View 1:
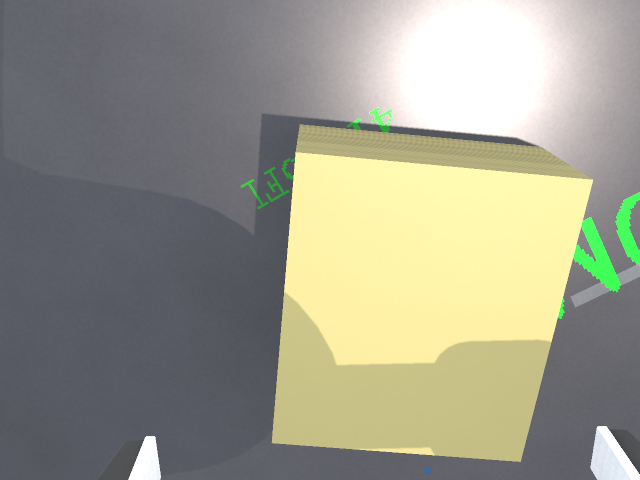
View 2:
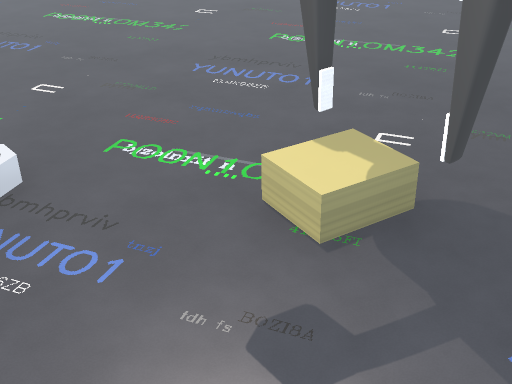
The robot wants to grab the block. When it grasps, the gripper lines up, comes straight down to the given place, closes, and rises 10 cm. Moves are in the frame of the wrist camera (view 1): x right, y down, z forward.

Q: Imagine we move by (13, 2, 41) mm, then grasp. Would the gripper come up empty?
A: Yes.
